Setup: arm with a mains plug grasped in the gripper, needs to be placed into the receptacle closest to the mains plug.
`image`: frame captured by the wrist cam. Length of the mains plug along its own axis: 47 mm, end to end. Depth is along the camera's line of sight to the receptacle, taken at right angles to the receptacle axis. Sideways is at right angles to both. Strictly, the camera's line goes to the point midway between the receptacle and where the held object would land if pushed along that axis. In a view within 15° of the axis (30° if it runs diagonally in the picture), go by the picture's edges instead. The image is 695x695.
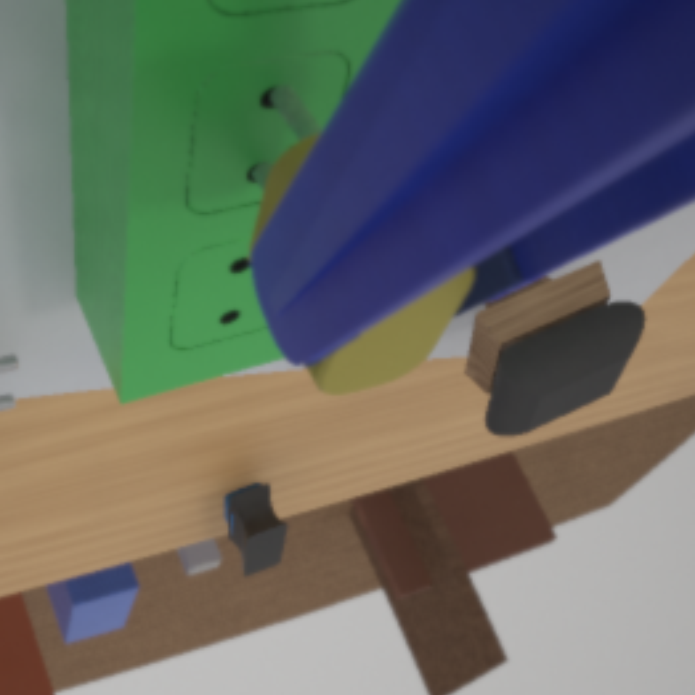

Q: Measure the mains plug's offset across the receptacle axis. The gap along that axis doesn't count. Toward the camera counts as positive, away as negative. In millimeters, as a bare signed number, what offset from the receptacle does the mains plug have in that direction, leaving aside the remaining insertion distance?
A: 2

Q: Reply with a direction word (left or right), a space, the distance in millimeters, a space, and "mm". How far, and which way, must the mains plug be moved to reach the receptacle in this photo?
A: left 1 mm

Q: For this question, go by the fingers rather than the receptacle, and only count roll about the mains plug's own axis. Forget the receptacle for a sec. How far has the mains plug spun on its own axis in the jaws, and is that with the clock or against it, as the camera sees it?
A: 9 degrees with the clock

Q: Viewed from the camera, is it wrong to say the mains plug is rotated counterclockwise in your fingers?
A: Yes

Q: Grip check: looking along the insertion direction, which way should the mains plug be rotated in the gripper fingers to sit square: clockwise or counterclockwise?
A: Counterclockwise
